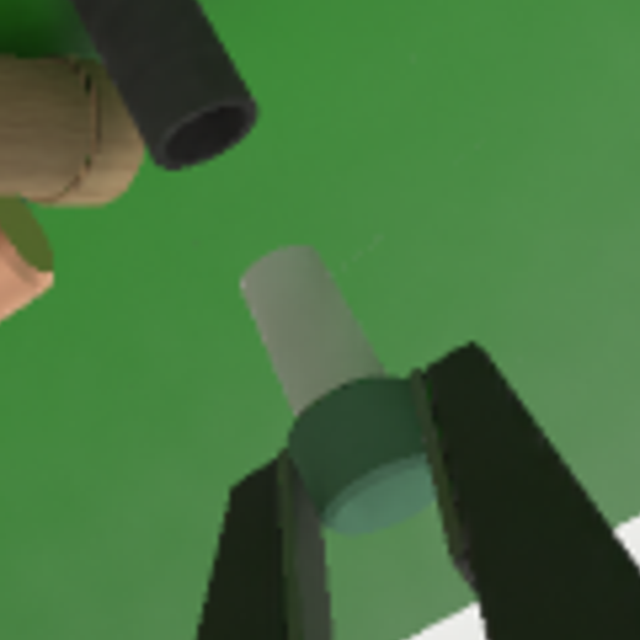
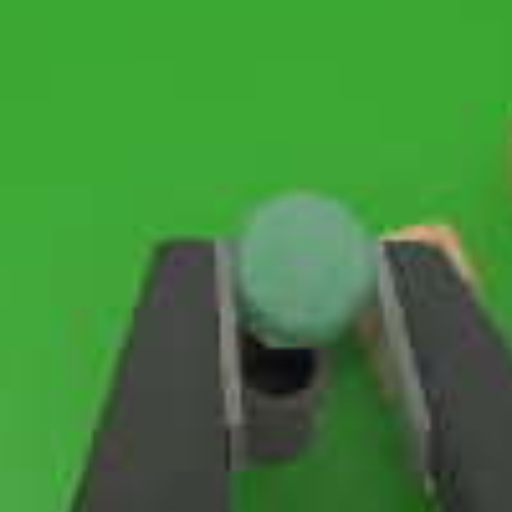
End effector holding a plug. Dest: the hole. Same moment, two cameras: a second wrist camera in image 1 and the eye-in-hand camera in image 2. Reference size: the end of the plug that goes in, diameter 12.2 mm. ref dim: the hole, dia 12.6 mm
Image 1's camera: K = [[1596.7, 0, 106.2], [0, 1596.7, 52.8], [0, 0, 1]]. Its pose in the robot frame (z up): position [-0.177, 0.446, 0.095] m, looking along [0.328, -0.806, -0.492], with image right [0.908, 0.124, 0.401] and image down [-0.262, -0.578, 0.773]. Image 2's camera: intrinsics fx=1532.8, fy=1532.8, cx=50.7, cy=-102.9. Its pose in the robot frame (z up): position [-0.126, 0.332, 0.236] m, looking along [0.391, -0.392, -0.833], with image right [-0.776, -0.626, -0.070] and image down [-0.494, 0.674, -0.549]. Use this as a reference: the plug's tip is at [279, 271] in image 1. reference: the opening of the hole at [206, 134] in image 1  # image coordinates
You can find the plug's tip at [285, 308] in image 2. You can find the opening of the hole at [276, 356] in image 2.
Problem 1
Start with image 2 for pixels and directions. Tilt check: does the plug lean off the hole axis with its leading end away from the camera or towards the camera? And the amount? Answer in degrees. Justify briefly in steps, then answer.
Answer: If it were straight, the plug would be seen about 19° from end-on
It's seen about 10° from end-on
Its rear end leans 19 - 10 = 9° towards the camera, so its leading end points away from the camera
=> away, 9°
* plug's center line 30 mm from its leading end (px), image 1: [380, 476]
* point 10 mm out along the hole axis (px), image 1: [238, 195]
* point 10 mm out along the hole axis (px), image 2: [280, 335]
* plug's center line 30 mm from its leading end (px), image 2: [301, 265]
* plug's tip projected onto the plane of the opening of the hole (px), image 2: [277, 356]
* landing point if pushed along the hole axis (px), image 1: [206, 134]
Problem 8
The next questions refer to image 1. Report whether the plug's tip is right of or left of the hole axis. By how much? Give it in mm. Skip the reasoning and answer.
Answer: 0.0 mm
